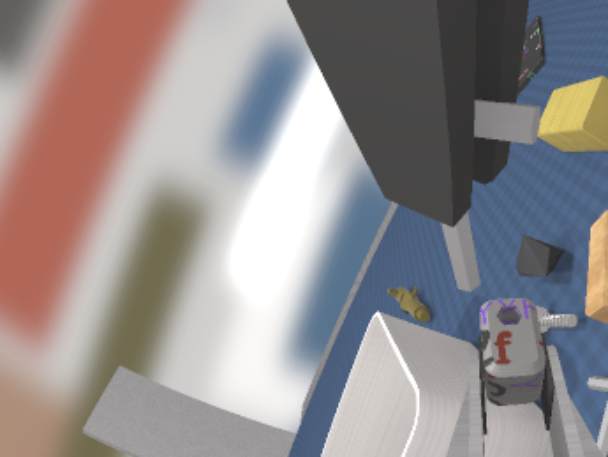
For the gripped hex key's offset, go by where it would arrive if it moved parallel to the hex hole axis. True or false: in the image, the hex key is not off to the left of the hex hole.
False

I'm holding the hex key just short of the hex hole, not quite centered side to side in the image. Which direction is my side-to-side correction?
Rightward.

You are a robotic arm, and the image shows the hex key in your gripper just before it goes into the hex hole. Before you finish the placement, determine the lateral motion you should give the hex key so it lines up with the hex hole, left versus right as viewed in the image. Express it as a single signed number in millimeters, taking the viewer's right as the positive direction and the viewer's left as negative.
+9 mm

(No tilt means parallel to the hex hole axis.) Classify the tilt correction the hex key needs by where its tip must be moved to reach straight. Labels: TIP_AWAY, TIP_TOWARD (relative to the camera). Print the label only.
TIP_TOWARD

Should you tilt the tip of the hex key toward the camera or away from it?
toward

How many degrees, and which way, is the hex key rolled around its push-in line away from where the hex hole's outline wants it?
22° clockwise.

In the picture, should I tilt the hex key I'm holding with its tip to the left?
Yes
